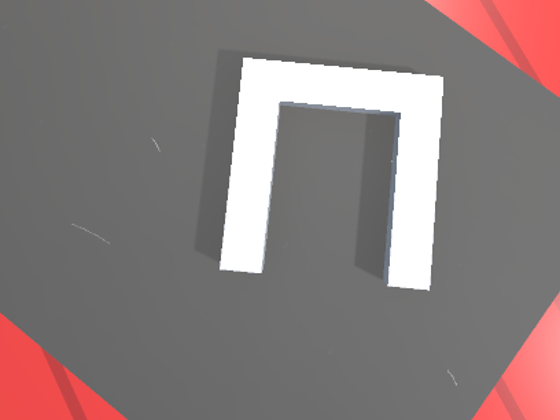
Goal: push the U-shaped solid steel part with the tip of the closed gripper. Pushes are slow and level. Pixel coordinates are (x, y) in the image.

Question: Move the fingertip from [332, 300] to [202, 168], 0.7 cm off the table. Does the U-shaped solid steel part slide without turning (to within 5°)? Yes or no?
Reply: No
